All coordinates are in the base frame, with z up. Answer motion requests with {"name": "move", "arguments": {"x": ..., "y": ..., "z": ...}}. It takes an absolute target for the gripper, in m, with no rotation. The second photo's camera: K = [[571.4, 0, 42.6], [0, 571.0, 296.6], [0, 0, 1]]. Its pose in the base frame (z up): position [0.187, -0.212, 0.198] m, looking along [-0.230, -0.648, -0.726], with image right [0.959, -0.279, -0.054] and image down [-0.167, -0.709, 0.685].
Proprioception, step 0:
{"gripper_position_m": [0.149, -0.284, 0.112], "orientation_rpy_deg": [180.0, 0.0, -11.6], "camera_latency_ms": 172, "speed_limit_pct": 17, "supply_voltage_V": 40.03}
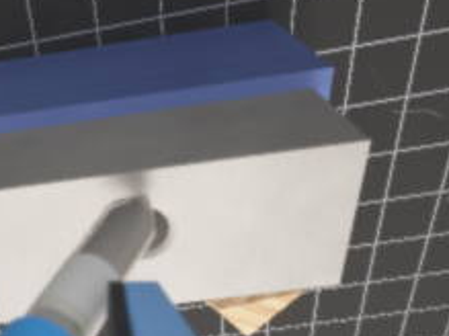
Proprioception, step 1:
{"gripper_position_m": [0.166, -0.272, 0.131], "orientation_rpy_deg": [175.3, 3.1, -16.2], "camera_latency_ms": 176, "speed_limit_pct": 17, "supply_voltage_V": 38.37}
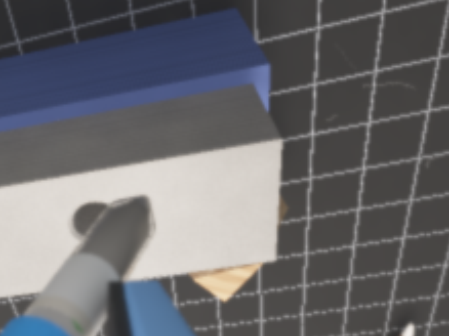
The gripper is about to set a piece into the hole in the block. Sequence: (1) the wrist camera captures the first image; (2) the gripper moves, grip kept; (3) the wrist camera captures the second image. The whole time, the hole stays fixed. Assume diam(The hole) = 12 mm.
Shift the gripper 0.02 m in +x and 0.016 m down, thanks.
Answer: {"name": "move", "arguments": {"x": 0.186, "y": -0.272, "z": 0.115}}

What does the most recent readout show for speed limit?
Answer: 17%
